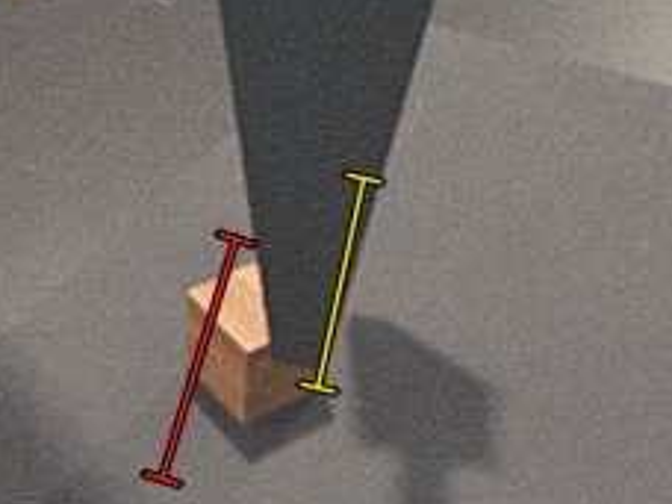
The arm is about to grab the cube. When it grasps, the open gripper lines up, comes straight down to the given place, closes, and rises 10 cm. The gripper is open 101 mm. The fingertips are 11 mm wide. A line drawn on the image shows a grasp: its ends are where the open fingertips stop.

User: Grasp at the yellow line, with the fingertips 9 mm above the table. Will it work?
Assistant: No
